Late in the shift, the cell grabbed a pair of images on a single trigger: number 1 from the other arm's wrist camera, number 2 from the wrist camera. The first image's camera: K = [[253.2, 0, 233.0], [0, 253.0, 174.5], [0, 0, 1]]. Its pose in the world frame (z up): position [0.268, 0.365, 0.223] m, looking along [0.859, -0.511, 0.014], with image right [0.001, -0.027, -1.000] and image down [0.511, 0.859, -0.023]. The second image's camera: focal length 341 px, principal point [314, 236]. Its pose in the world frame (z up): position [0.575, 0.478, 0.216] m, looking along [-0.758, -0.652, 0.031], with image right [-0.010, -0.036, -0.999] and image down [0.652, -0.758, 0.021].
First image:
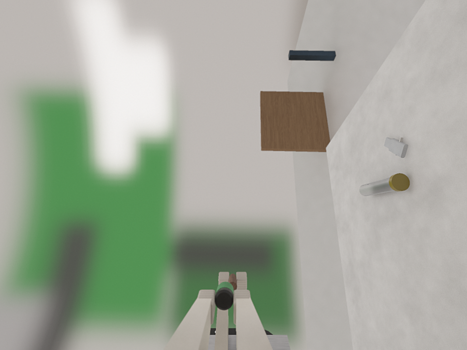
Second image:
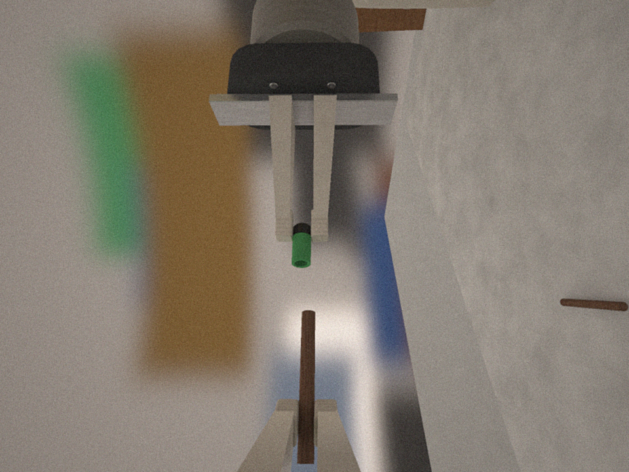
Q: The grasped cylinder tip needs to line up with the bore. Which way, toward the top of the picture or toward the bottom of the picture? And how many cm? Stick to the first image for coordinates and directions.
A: Up, 0.35 cm
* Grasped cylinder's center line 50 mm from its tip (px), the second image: [306, 429]
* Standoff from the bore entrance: 2.84 cm
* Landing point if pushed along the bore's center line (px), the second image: [309, 260]
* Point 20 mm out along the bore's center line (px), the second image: [300, 298]

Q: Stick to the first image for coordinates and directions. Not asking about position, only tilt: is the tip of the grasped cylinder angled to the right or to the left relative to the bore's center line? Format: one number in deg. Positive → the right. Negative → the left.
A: 0

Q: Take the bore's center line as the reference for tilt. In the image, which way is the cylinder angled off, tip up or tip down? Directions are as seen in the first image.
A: Tip up

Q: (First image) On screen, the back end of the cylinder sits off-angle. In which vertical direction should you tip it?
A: Up
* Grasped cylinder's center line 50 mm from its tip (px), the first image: [232, 278]

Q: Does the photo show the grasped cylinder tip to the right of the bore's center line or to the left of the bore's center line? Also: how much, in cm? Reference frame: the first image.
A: Right, 0.45 cm

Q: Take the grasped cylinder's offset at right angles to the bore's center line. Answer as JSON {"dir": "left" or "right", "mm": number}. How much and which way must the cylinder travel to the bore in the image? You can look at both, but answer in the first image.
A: {"dir": "left", "mm": 4.5}
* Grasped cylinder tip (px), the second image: [308, 312]
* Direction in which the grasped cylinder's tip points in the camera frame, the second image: [0.01, -0.82, 0.57]
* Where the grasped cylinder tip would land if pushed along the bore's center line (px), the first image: [232, 296]
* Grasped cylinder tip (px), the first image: [232, 286]
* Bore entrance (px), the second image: [301, 263]
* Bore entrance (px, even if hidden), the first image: [225, 290]

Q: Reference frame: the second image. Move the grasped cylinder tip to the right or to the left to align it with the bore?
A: Left

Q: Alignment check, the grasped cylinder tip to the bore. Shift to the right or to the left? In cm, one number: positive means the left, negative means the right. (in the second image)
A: 0.44
